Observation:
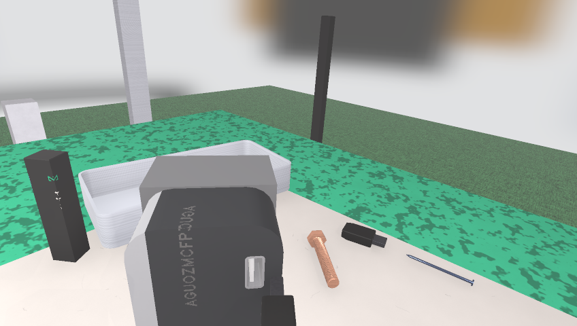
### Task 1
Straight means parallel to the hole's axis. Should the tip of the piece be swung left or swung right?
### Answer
It should be swung left.
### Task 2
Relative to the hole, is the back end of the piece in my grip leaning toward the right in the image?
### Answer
No
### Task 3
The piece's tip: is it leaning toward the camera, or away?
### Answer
away
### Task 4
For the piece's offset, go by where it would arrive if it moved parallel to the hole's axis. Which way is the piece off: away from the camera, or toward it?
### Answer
away
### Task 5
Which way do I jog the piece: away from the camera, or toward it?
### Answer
toward
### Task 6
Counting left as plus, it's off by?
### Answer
-6.7 mm
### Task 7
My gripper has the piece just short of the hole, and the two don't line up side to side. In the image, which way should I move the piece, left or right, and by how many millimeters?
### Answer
Left, 6.7 mm
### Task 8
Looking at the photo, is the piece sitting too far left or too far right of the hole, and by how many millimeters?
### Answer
Too far right, 6.7 mm
